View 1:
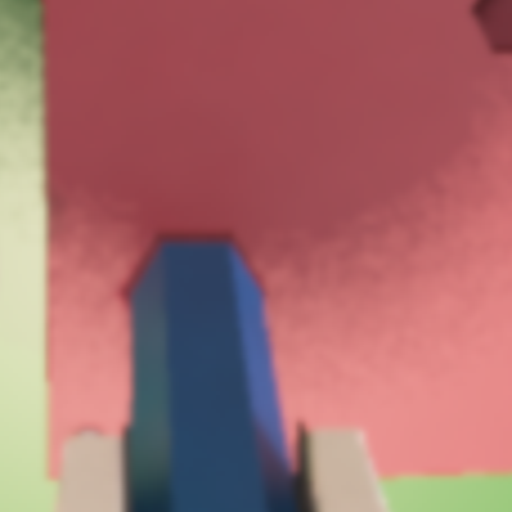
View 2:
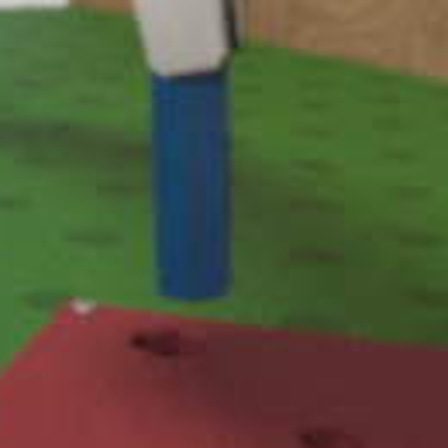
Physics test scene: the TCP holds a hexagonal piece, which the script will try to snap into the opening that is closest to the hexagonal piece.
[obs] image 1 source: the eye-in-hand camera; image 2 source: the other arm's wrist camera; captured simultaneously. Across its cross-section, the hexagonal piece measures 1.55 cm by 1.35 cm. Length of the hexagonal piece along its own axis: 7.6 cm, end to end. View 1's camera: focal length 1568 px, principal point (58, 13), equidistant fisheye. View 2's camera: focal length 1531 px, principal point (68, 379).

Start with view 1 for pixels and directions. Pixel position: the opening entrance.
(191, 293)

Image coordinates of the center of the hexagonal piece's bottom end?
(196, 293)

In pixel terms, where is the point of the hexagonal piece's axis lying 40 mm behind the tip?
(210, 471)

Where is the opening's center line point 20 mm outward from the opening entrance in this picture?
(198, 352)

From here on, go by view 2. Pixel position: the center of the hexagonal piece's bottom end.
(194, 292)

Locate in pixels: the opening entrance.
(171, 342)

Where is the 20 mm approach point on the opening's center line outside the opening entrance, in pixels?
(178, 243)

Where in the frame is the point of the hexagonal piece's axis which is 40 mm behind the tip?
(190, 84)

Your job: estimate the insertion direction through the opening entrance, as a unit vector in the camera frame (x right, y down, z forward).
[-0.05, 0.94, 0.35]

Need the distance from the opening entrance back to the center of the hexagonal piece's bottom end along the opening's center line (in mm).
10.7 mm

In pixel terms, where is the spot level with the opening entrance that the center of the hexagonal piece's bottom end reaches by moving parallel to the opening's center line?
(190, 344)

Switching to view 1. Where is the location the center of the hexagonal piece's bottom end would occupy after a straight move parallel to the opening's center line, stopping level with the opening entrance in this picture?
(192, 264)

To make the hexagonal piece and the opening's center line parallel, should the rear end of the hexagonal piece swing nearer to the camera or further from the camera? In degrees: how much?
nearer, 6°

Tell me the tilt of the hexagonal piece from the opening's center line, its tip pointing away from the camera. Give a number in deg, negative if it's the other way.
-6

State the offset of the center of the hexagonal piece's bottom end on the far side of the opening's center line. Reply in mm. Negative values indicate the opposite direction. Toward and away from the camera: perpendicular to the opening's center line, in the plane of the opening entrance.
-3.9

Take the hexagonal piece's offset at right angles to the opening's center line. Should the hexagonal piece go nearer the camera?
No

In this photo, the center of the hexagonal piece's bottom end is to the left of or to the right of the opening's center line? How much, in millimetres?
right, 0.5 mm
